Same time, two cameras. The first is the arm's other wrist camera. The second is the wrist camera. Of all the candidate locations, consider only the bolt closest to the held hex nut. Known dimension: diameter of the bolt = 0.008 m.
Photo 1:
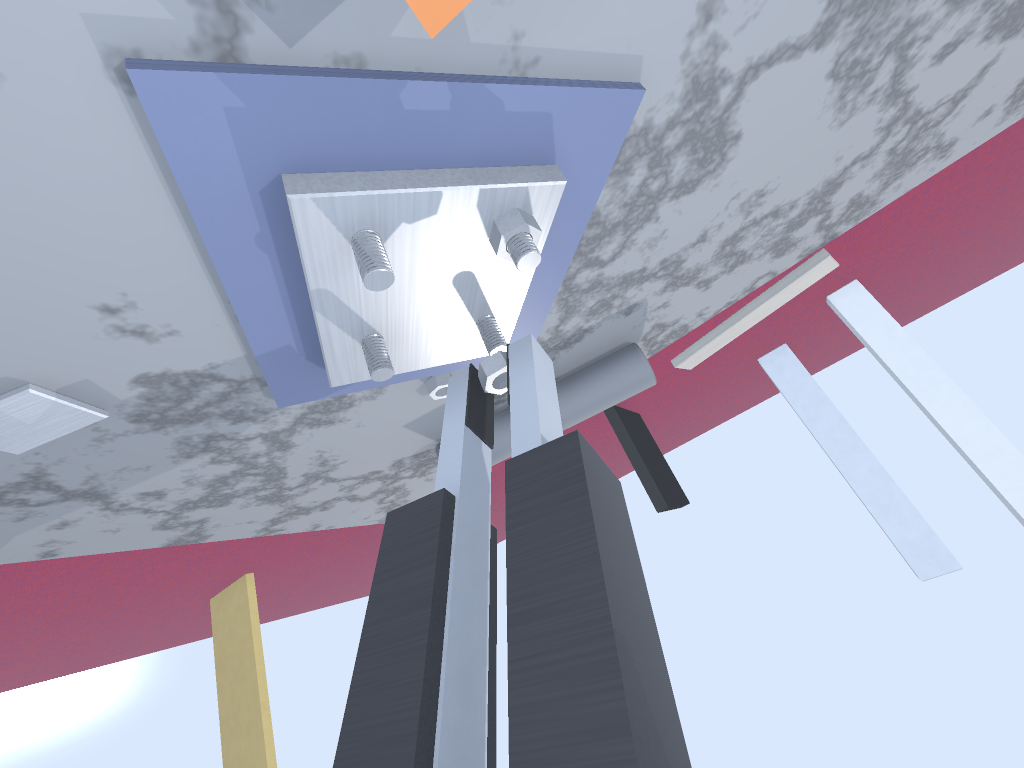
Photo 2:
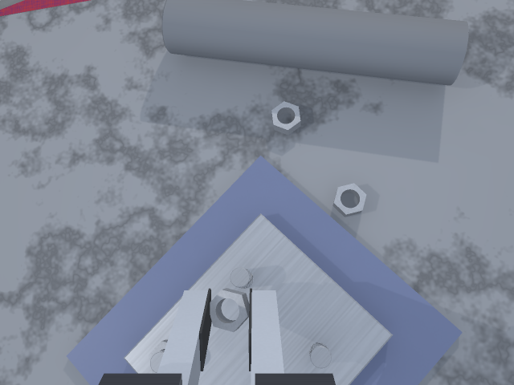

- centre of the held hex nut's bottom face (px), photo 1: (496, 365)
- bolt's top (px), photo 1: (499, 352)
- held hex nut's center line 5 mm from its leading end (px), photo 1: (502, 376)
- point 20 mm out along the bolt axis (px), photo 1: (519, 398)
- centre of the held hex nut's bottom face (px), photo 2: (232, 308)
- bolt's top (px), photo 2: (239, 277)
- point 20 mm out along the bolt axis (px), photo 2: (231, 274)
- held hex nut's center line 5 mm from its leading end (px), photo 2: (228, 310)
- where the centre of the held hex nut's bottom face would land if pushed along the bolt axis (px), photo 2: (236, 307)
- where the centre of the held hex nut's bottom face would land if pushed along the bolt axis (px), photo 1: (485, 340)

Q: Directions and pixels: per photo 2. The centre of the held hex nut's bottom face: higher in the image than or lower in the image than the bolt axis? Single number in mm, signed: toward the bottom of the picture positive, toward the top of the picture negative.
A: +11.3

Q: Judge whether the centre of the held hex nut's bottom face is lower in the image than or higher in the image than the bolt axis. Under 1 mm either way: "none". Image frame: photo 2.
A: lower

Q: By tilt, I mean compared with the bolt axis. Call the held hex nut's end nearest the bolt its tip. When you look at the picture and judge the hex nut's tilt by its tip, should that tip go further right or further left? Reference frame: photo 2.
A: The tip should go further left.

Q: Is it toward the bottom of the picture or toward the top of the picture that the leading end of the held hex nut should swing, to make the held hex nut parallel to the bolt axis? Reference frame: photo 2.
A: down

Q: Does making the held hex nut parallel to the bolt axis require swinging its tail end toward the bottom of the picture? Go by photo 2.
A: no

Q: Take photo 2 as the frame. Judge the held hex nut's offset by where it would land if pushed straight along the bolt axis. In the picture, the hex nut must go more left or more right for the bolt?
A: More right

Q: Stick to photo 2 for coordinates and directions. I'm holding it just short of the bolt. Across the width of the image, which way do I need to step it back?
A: To the right.
